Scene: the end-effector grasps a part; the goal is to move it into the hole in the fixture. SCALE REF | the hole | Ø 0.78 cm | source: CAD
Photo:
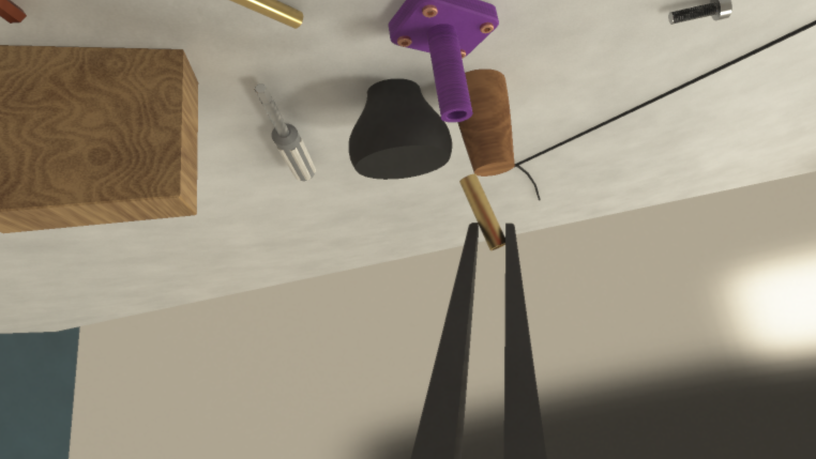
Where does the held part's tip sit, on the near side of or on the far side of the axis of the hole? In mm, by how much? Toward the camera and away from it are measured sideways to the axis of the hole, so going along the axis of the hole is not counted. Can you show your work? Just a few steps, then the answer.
Tip at (467, 178), hole at (456, 115)
Gap along the axis ≈ 25.3 mm
Pushed straight in, it lands at (456, 117)
Its miss has a component of 1.4 px to the far side
Scale that way ≈ 1.09 px/mm
Offset = 1.4 / 1.09 = 1.3 mm
Answer: Far side, 1.3 mm
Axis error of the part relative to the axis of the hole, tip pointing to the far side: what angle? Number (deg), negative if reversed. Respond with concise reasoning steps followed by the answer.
Tip at (467, 178)
20 mm back along its center line: (490, 227)
If it were straight, that would be at (477, 230)
The difference has a component of 0.1 px to the far side
At about 0.53 px/mm, that's 0.1 / 0.53 = 0.2 mm
Its rear end leans asin(0.2 / 20) = 1° that way, so its tip points to the near side
Answer: -1
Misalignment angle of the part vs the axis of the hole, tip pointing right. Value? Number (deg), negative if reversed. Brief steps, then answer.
Tip at (467, 178)
20 mm back along its center line: (490, 227)
If it were straight, that would be at (477, 230)
The difference has a component of 13.0 px right
At about 2.8 px/mm, that's 13.0 / 2.8 = 4.6 mm
Its rear end leans asin(4.6 / 20) = 13° that way, so its tip points left
Answer: -13
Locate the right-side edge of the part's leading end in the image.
(476, 174)
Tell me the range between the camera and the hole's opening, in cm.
18.3 cm
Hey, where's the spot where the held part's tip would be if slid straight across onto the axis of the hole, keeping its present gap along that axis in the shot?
(468, 177)
